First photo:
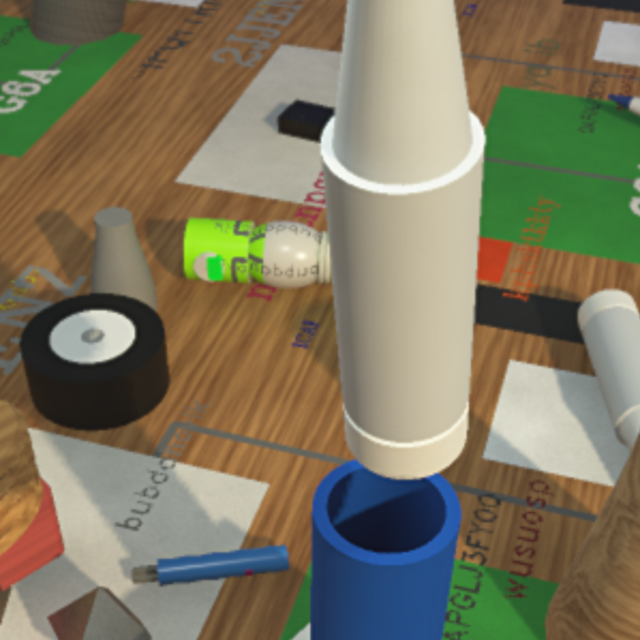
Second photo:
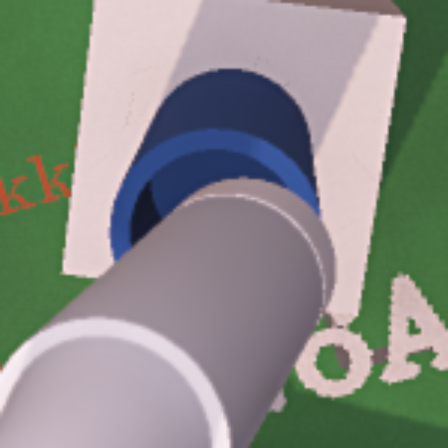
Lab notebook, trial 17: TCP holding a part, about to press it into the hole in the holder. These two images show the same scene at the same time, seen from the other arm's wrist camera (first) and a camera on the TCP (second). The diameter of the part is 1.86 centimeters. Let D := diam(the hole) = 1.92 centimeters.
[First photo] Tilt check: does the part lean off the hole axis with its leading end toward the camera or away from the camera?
Away
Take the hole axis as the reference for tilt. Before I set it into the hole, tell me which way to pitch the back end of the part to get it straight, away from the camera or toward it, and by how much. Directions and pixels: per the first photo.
Away from the camera by 9.3°
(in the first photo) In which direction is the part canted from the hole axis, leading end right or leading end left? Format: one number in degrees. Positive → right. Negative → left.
+3.9
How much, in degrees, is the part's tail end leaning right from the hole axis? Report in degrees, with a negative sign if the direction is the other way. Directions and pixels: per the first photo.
-3.9
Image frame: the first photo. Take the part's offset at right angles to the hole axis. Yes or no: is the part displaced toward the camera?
No
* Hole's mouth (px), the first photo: [386, 507]
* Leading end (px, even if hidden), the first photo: [405, 433]
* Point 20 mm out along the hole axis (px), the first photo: [394, 415]
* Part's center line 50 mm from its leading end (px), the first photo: [402, 173]
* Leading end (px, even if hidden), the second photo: [248, 263]
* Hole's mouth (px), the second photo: [215, 233]
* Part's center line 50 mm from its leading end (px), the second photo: [122, 418]
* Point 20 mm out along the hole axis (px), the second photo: [208, 275]
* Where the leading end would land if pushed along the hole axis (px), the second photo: [249, 236]
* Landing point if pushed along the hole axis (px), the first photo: [400, 493]
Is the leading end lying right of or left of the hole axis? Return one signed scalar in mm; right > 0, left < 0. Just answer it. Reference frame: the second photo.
+3.9
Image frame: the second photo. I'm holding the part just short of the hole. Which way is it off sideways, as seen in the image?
Right.
